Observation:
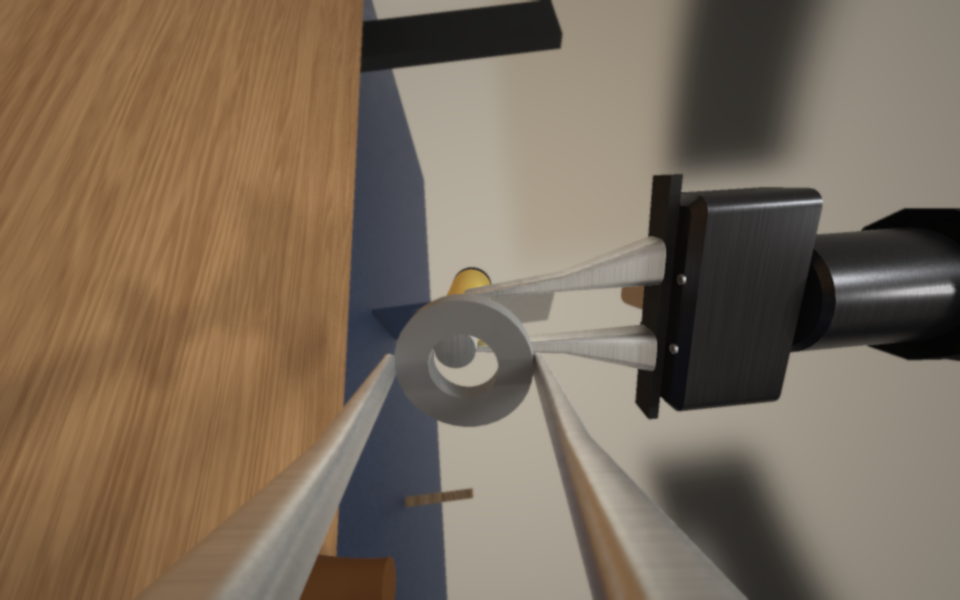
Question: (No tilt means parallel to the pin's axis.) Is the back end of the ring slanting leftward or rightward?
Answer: It slants leftward.

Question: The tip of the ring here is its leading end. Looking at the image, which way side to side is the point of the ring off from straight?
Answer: Right

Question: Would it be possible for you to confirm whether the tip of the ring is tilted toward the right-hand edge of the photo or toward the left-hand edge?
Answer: It is tilted toward the right-hand edge.

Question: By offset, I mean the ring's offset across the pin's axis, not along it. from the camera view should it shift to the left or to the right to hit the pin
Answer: to the left

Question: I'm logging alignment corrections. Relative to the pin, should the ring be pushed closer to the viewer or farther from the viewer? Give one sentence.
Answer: It should be pushed farther from the viewer.
